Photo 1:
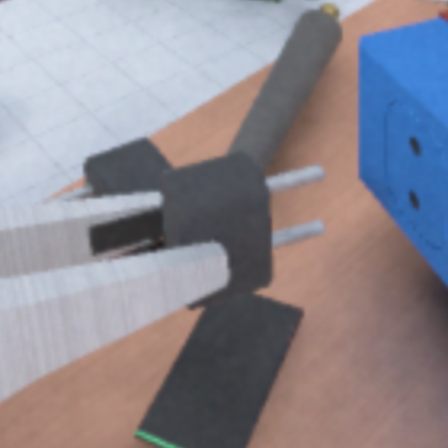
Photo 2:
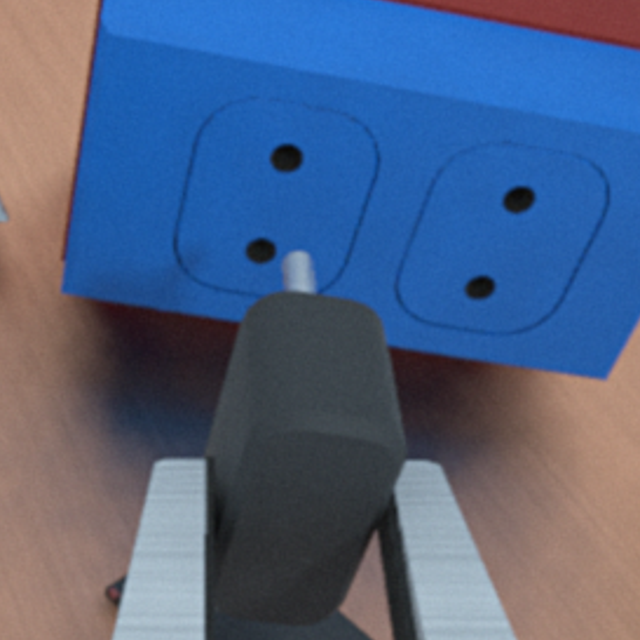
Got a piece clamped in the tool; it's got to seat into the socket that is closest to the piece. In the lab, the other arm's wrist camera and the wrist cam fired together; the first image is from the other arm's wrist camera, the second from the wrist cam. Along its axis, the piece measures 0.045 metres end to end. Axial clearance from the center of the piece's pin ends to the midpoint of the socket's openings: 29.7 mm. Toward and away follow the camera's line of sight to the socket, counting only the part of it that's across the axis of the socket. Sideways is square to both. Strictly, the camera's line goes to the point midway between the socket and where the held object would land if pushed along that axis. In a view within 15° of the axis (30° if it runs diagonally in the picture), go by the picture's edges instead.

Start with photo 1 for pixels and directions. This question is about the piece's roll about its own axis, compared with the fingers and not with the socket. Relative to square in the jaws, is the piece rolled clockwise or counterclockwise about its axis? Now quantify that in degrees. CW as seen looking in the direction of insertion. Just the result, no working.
11 degrees clockwise
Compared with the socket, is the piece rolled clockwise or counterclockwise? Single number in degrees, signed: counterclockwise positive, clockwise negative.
0
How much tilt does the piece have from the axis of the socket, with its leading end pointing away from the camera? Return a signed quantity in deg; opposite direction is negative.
0
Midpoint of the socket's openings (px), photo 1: (414, 173)
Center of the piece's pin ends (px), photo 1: (321, 199)
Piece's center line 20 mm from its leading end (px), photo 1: (256, 218)
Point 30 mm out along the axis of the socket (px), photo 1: (320, 200)
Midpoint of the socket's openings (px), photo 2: (273, 206)
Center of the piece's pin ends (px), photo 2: (281, 312)
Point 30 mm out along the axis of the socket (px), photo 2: (281, 313)
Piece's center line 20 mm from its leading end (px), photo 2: (288, 400)
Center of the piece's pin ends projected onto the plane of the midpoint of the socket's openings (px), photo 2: (273, 205)
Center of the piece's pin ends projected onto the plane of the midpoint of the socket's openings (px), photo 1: (414, 173)
